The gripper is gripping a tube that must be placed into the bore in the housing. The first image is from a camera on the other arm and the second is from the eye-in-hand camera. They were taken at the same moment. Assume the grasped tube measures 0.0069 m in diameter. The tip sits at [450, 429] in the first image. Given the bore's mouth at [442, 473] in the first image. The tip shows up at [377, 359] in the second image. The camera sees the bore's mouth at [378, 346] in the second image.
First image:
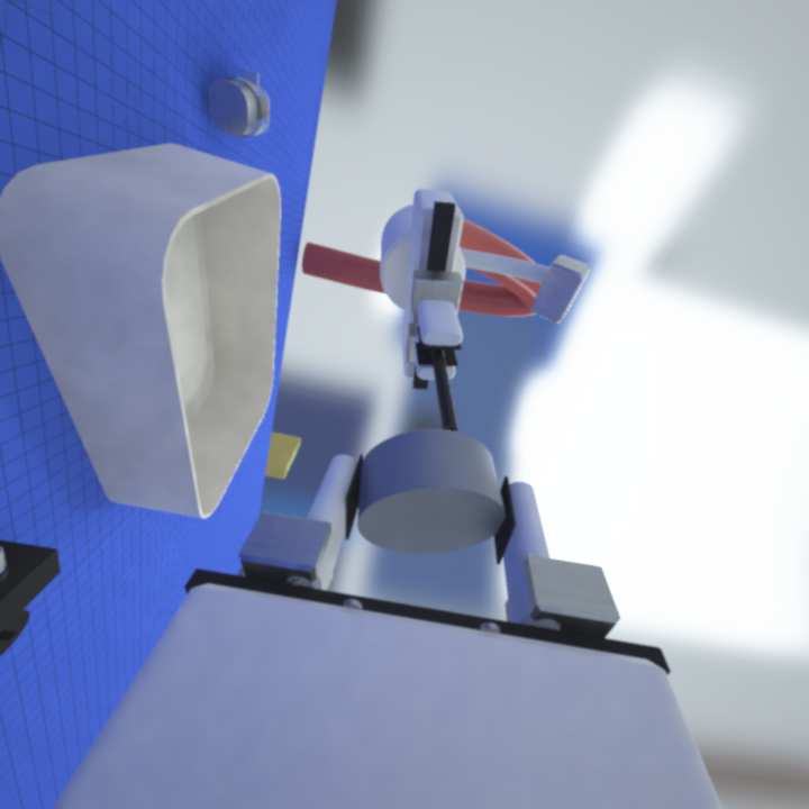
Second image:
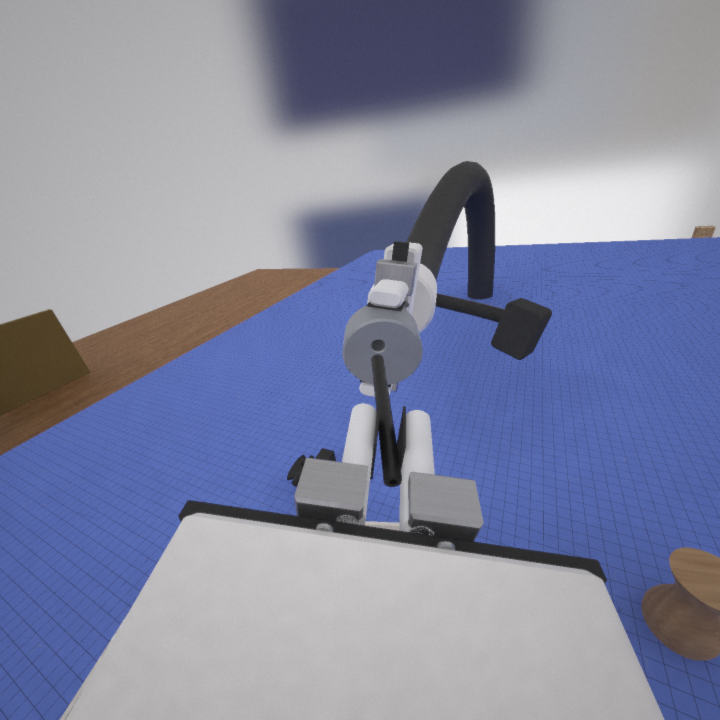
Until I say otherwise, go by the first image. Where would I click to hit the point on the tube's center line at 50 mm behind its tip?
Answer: [437, 354]
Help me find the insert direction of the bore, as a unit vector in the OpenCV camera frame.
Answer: [0.03, 0.73, -0.68]
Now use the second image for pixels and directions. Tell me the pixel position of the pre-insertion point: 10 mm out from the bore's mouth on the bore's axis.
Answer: [378, 355]
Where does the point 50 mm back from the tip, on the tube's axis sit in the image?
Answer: [386, 430]
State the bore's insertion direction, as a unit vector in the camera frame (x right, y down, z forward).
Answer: [0.02, -0.57, 0.82]
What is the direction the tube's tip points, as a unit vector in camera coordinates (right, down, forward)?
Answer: [-0.03, -0.60, 0.80]
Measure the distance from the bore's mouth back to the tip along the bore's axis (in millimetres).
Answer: 24 mm
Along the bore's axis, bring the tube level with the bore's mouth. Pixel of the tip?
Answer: [376, 336]
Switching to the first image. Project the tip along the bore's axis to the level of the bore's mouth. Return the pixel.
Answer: [457, 475]
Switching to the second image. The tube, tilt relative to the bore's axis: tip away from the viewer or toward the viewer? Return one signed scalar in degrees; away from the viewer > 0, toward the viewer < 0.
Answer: -2.2
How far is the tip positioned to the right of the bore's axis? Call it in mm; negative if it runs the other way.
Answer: -1
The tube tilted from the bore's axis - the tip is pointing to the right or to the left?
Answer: left
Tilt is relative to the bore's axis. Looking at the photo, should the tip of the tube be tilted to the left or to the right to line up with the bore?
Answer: To the right.
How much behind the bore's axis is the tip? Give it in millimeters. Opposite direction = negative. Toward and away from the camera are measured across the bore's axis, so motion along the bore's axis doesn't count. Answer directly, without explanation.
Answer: -7
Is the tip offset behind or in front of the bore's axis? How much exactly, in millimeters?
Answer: in front, 7 mm
